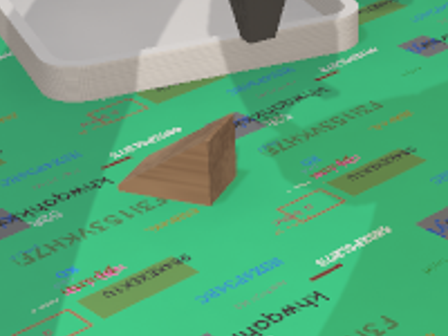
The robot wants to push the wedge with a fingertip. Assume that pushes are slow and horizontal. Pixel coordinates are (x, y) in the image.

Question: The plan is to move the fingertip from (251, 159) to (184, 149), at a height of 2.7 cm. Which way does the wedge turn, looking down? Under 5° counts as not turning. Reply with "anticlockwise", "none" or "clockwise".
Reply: clockwise
